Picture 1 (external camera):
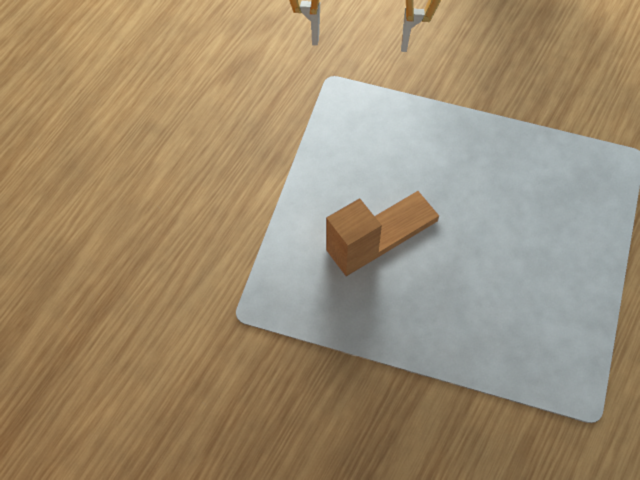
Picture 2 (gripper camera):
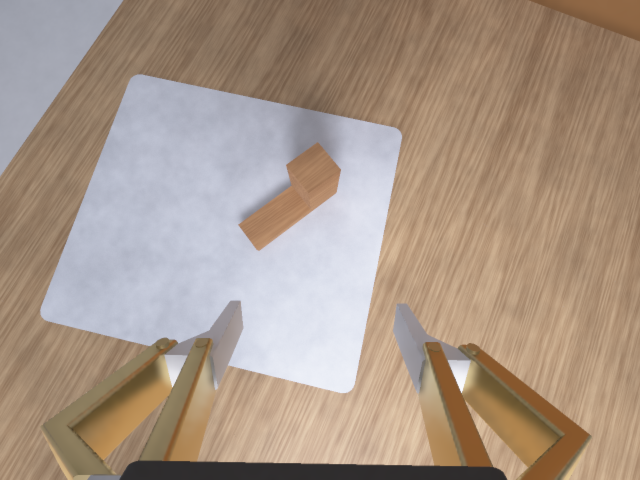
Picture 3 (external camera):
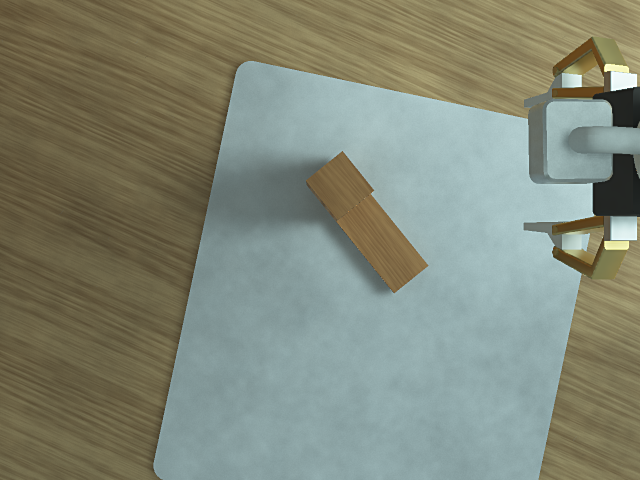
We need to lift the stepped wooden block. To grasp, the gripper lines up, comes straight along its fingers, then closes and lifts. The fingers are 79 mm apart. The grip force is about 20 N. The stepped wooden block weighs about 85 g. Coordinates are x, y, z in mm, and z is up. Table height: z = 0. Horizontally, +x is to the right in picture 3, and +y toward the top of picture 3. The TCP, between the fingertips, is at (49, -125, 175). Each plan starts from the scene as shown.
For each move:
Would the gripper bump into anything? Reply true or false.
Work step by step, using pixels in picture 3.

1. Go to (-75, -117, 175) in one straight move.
Path of the gripper's tip: (533, 165) to (353, 154)
Height above the table: 175 mm to 175 mm
Nothing is in the way.
Answer: false

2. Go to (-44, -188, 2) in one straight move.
Path of the gripper's tip: (533, 165) to (382, 254)
Height above the table: 175 mm to 2 mm
After 199 mm, a finger hits the stepped wooden block at (380, 205).
Answer: true

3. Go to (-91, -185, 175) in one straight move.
Path of the gripper's tip: (533, 165) to (330, 252)
Height above the table: 175 mm to 175 mm
Nothing is in the way.
Answer: false

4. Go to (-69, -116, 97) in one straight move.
Path of the gripper's tip: (533, 165) to (357, 162)
Height above the table: 175 mm to 97 mm
Nothing is in the way.
Answer: false
